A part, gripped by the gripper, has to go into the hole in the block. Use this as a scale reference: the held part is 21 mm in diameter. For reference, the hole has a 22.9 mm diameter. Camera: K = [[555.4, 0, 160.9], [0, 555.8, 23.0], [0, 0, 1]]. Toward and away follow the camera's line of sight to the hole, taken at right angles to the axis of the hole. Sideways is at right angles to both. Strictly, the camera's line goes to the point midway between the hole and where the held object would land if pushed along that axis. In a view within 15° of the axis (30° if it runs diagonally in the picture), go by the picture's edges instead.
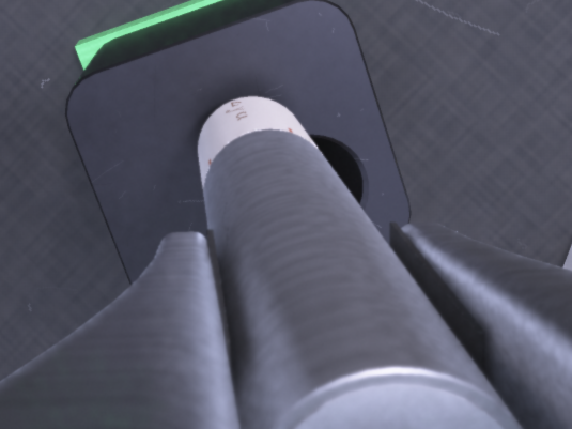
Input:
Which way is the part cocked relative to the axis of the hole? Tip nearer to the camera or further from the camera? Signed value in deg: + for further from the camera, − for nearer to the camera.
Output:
0
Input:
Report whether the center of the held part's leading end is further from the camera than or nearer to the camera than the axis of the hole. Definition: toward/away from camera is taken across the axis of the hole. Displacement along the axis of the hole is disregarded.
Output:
nearer
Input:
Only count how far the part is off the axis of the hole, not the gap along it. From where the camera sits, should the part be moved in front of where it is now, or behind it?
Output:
behind
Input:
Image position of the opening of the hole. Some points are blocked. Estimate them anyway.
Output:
(310, 190)
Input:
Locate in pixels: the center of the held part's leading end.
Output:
(251, 148)
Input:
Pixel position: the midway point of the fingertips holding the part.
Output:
(301, 254)
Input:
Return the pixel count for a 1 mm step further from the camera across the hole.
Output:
4.5
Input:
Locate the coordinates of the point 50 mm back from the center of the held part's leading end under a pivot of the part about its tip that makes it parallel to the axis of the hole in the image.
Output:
(319, 318)
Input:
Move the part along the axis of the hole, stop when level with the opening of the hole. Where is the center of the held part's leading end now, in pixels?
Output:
(246, 136)
